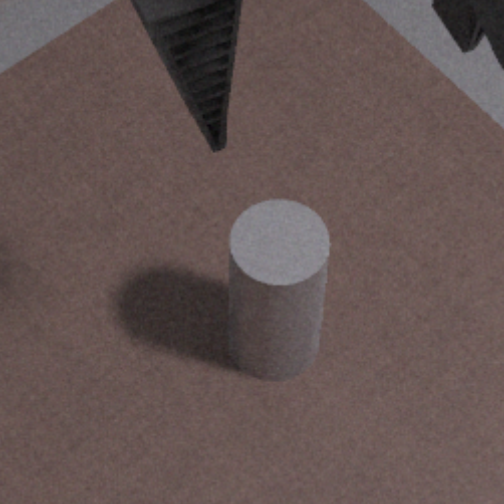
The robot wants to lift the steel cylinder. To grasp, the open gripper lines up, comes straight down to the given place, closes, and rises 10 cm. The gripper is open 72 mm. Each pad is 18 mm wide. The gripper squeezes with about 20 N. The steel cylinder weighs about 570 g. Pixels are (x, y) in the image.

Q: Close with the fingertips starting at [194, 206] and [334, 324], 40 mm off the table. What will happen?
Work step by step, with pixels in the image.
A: Way in: clear.
The fingers overlap it by 34 mm from their tips.
Width at the pads: 35 mm
Once gripped, the pads press on it head-on.
Weight: about 570 g
Center of mass: [276, 293], 5 mm horizontally from the middle of where it's gripped
The pads can hold that.
Answer: It's held firmly, and lifts cleanly.
